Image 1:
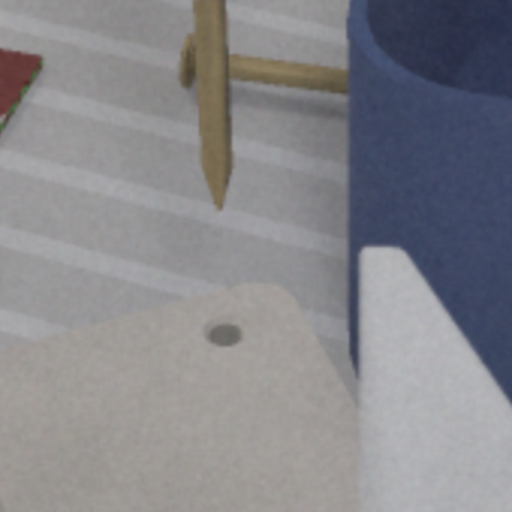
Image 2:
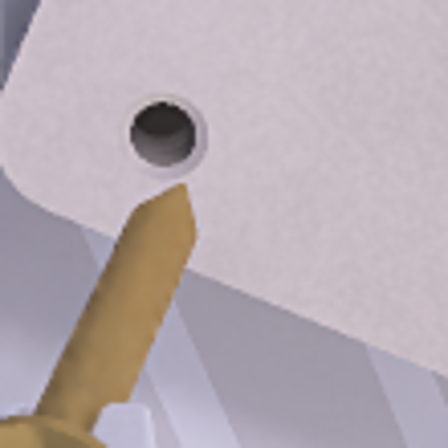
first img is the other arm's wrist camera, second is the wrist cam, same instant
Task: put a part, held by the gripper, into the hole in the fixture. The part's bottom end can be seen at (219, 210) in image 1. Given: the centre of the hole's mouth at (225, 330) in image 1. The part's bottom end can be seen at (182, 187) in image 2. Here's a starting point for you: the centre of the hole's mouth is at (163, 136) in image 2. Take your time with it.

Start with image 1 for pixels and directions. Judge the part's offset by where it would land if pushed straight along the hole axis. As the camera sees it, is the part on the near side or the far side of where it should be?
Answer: the near side
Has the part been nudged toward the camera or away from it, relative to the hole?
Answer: Toward it
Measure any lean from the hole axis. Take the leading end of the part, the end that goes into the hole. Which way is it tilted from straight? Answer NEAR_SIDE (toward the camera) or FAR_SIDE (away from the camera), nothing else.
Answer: NEAR_SIDE
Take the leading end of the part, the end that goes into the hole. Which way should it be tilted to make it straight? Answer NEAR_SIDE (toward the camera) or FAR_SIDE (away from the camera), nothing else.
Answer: FAR_SIDE
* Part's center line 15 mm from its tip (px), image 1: (214, 107)
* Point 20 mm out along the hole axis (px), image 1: (219, 226)
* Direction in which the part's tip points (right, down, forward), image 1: [0.02, 0.90, 0.44]
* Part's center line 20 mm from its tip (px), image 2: (117, 329)
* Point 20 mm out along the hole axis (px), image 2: (169, 190)
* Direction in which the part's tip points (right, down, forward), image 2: [0.00, -0.53, 0.85]
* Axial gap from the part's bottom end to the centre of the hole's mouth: 24 mm
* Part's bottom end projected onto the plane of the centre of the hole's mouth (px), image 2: (173, 124)
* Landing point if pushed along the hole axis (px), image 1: (226, 336)
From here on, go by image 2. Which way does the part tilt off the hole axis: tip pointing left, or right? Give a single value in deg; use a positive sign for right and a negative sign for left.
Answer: 13
